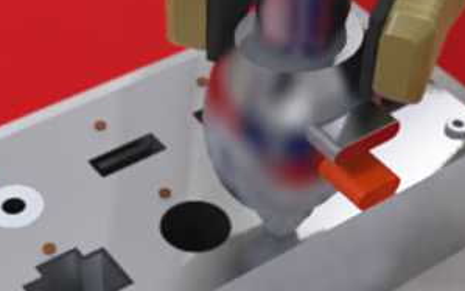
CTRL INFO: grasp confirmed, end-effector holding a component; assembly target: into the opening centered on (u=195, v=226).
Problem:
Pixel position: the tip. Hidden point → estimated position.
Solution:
[281, 225]
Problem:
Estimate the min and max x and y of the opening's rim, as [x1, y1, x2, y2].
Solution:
[159, 200, 231, 252]
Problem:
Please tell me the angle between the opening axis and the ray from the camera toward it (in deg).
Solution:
43°
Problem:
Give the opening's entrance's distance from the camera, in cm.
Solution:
17.5 cm
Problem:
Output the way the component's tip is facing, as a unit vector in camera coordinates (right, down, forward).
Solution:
[-0.05, 0.71, 0.70]
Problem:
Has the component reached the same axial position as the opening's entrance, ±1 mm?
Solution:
yes
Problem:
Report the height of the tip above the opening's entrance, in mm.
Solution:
0.2 mm
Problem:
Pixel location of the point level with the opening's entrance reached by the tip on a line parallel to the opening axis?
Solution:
[281, 226]
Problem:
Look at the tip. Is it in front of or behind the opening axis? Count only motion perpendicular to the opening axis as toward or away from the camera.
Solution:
behind
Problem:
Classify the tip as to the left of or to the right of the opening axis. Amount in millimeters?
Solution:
right, 13.0 mm
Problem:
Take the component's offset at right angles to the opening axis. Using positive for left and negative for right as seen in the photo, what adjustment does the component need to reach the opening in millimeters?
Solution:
+13.0 mm
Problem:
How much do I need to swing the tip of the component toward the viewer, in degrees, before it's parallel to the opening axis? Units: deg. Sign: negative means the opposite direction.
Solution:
0
